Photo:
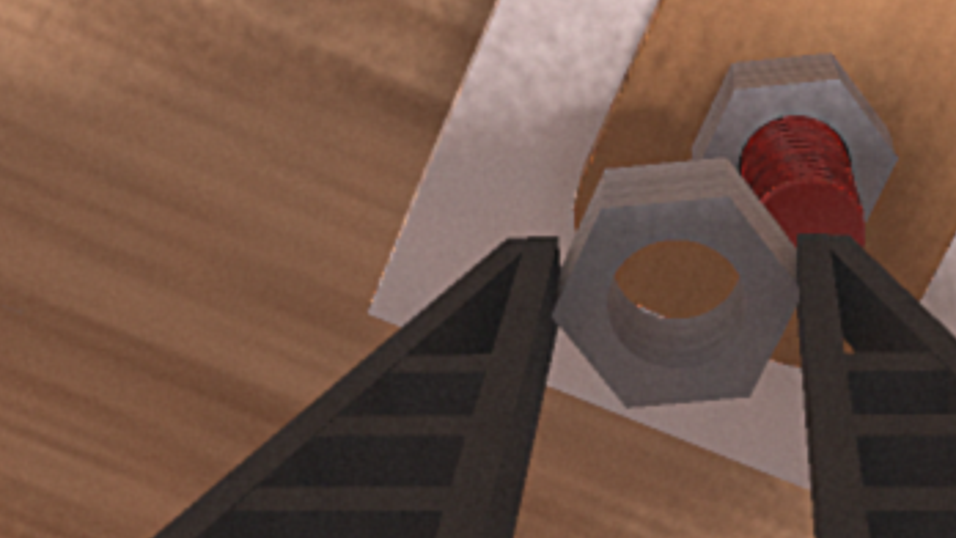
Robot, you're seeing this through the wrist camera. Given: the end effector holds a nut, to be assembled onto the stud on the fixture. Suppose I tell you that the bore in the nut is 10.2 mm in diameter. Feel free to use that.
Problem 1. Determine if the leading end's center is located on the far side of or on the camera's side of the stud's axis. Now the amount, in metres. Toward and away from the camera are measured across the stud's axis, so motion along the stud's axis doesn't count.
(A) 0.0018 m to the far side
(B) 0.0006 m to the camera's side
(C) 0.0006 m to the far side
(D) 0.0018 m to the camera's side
D
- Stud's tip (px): (807, 235)
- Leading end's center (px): (677, 258)
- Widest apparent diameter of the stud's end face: 118 px
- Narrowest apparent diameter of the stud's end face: 108 px
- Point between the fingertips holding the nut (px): (678, 272)
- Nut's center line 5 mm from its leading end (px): (676, 285)
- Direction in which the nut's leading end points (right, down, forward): [0.02, -0.29, 0.96]
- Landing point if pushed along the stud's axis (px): (676, 225)
